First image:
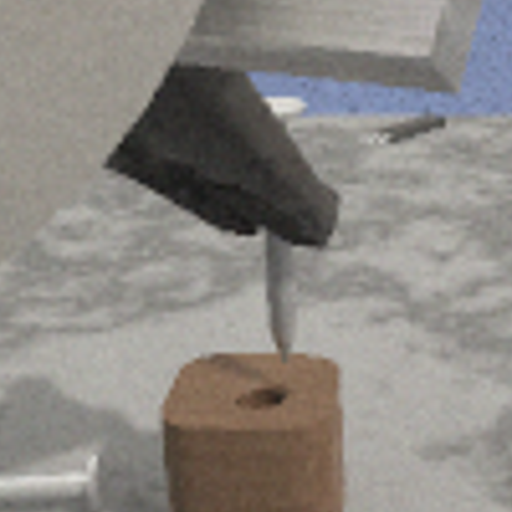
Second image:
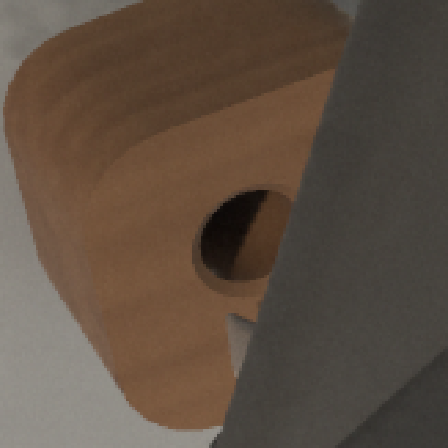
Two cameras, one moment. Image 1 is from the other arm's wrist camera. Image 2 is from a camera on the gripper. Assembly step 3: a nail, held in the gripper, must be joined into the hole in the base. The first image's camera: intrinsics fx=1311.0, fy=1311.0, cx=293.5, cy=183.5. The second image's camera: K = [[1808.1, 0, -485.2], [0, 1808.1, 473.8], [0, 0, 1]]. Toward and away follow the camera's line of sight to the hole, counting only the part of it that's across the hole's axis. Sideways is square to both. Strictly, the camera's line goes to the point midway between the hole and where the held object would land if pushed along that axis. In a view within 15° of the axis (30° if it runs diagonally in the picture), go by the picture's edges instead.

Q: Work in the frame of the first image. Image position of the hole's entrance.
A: [259, 394]
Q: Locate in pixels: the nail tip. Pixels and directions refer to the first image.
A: [285, 363]
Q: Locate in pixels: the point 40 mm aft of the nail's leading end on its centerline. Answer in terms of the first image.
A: [271, 109]
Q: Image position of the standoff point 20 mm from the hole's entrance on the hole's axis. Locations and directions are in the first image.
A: [251, 271]
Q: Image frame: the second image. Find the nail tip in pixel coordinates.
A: [230, 316]
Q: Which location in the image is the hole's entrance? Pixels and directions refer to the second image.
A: [255, 241]
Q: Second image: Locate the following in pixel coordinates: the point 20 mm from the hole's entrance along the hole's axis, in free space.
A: [377, 377]
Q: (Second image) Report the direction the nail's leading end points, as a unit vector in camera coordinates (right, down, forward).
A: [-0.02, -0.52, 0.85]
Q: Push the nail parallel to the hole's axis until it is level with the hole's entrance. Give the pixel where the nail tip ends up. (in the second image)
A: [210, 292]
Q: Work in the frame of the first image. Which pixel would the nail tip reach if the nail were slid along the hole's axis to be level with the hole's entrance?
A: [286, 386]
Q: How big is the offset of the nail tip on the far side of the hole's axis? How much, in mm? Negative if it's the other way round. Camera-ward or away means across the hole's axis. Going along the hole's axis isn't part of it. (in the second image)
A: +1.2
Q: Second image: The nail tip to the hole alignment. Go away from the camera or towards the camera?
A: towards
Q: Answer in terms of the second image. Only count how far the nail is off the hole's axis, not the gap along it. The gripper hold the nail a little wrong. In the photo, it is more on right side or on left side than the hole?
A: Left side
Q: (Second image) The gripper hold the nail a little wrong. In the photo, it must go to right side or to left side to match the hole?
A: Right side
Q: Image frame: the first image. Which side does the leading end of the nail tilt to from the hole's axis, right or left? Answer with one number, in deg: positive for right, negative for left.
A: -0.2
